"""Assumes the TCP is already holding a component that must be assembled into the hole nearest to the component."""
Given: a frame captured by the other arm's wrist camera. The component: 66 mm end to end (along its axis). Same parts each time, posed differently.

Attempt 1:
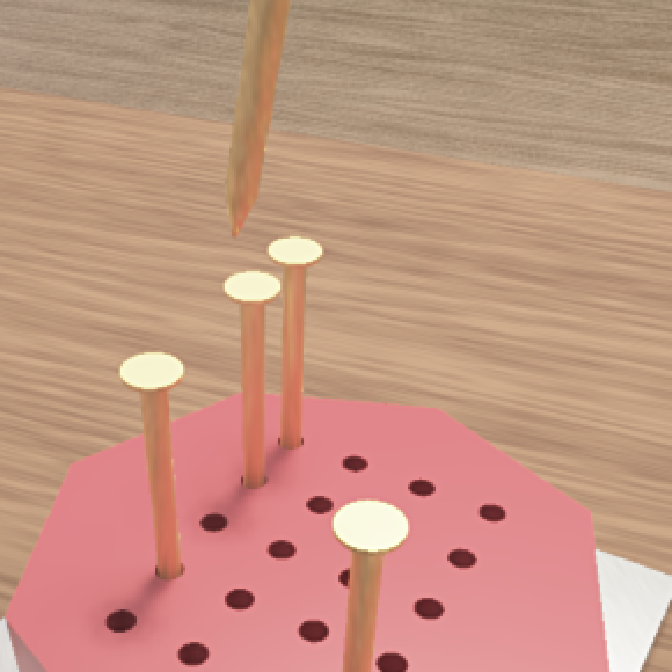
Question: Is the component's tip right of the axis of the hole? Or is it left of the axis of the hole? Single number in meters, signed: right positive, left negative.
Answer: 0.000
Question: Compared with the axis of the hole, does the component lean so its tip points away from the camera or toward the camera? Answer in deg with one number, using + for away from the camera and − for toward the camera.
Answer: +8
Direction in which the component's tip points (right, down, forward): [-0.17, 0.59, 0.79]

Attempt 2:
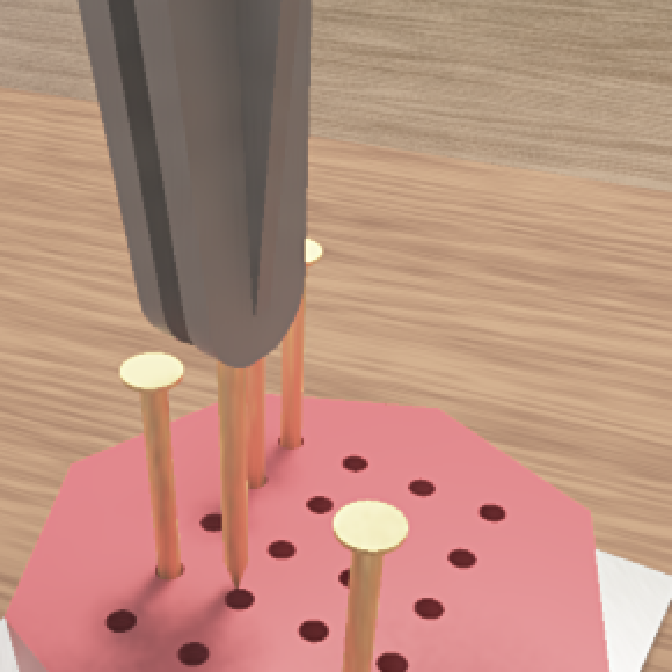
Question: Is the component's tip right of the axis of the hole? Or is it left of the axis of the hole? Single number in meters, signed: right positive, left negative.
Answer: 0.000
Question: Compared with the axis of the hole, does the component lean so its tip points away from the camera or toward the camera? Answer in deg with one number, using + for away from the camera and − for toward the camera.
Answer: -2
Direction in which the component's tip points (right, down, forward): [-0.01, 0.73, 0.68]

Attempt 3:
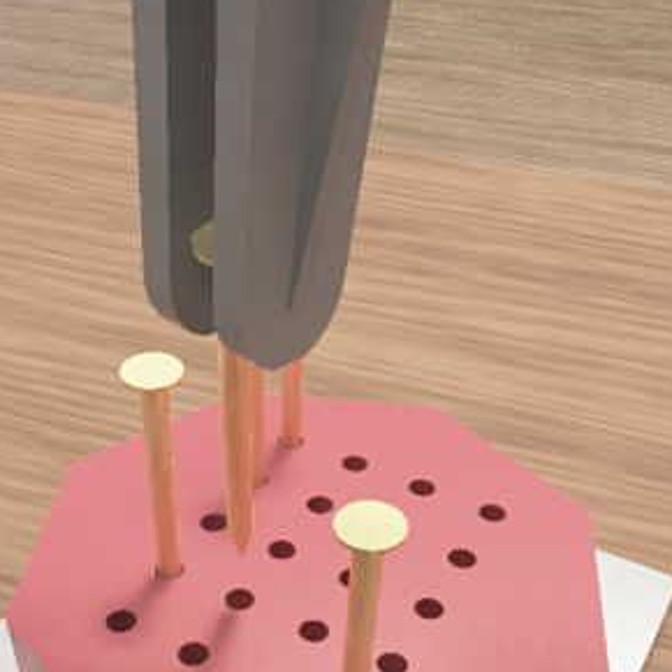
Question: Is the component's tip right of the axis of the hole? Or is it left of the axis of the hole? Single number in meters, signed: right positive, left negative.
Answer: 0.000
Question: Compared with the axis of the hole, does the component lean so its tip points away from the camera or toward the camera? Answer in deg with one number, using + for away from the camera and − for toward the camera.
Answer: +11
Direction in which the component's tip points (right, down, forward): [-0.01, 0.56, 0.83]
